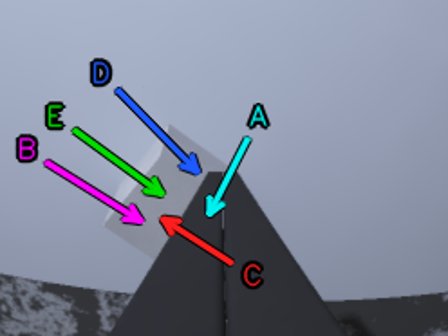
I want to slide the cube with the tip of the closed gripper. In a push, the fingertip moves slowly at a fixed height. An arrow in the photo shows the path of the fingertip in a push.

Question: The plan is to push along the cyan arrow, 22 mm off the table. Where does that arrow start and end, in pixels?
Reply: From [247, 139] to [209, 213]

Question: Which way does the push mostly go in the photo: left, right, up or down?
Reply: down

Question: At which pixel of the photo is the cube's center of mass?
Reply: [175, 198]

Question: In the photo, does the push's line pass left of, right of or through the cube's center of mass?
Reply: Right of it

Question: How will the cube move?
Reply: It slides, and turns clockwise by about 50° (seen from above).
